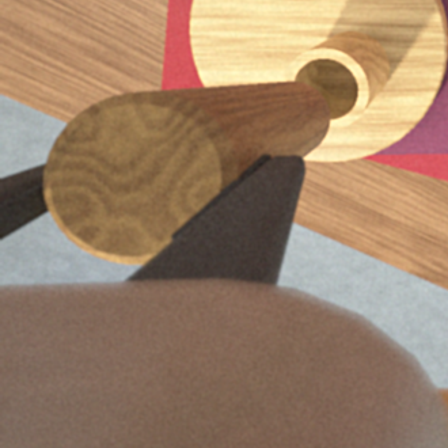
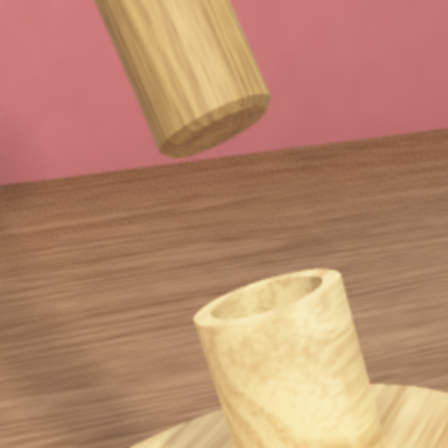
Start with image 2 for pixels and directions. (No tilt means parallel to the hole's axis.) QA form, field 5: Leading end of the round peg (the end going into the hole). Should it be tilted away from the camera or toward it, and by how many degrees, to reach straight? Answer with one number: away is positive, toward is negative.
16°

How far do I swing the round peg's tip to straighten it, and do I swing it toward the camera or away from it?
16°, away from the camera

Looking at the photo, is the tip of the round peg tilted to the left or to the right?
To the right.
